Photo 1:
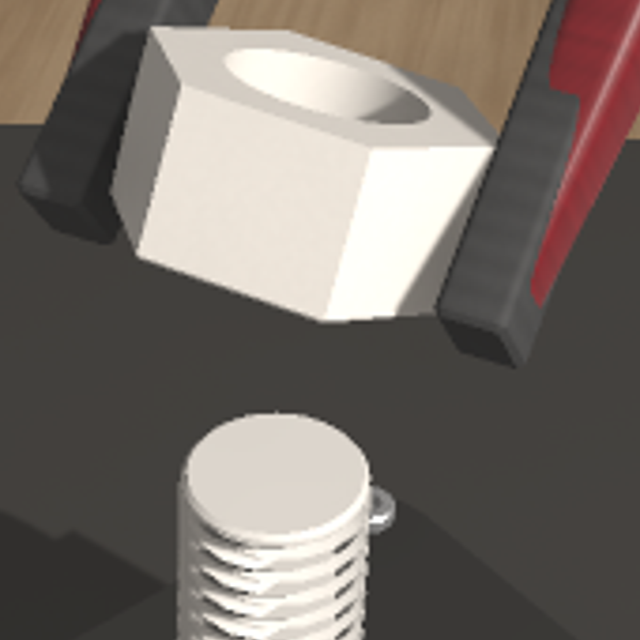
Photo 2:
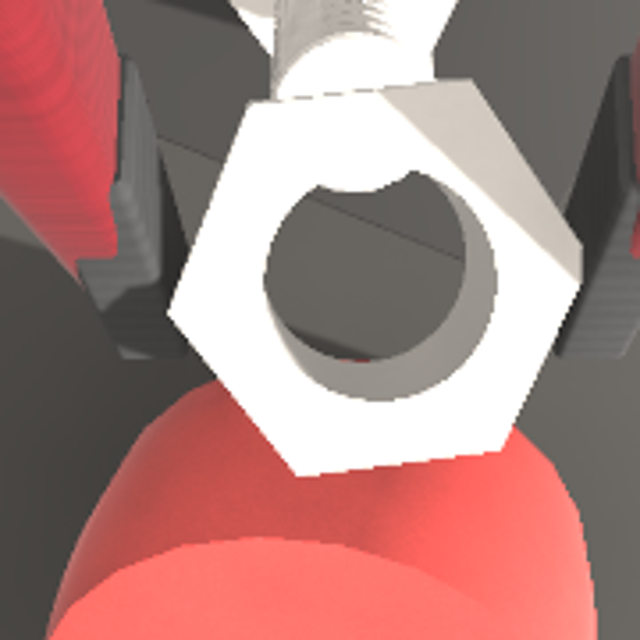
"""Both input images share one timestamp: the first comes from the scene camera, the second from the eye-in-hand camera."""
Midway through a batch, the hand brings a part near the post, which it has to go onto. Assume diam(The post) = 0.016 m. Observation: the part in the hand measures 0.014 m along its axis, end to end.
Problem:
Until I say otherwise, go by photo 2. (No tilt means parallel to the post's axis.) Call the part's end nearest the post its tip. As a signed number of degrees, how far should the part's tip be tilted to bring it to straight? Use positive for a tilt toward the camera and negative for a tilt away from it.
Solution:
+23°
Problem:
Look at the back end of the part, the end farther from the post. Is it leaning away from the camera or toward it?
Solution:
Toward it
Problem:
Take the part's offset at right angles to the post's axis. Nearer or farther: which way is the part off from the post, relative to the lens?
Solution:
Farther
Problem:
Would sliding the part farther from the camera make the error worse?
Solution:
Yes
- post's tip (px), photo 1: (276, 472)
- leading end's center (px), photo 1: (282, 251)
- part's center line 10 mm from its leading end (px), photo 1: (315, 130)
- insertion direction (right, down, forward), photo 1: [-0.08, 0.86, 0.51]
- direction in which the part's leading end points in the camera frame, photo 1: [-0.27, 0.95, 0.17]
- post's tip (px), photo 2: (353, 117)
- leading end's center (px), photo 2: (364, 260)
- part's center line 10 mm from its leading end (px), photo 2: (376, 279)
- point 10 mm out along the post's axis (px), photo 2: (356, 167)
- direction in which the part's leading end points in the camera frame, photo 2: [-0.08, -0.32, 0.94]
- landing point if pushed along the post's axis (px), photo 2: (357, 129)
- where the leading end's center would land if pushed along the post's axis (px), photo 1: (273, 482)
